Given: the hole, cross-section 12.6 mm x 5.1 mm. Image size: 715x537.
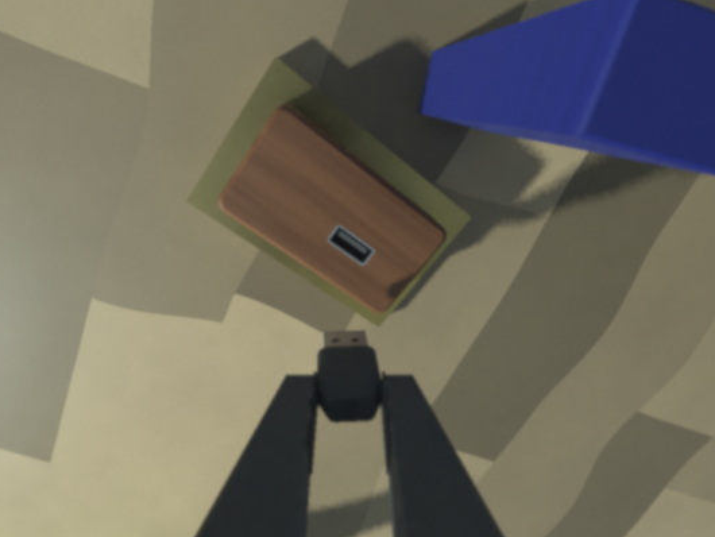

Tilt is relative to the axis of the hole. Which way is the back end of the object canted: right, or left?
It's canted left.
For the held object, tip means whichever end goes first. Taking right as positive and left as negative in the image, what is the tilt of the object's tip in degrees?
2°
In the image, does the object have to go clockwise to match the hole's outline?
Yes.
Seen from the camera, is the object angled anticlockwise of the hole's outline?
Yes
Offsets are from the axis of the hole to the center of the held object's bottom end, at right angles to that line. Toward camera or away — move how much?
22.3 mm toward the camera.
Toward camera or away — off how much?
22.3 mm away from the camera.
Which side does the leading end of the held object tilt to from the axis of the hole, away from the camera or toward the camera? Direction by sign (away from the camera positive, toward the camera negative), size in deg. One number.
-1
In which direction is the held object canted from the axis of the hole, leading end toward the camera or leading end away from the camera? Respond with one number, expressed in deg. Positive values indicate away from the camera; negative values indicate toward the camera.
-1
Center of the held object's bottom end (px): (344, 337)
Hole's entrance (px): (351, 245)
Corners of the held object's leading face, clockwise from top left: (323, 330), (365, 329), (365, 343), (323, 344)
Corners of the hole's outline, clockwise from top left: (339, 225), (373, 251), (363, 264), (328, 240)
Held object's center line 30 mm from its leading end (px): (350, 402)
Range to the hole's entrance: 13.5 cm
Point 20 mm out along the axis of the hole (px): (359, 269)
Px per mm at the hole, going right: 3.5
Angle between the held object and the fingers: 6 degrees
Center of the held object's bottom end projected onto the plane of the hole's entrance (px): (341, 320)
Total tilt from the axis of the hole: 3 degrees
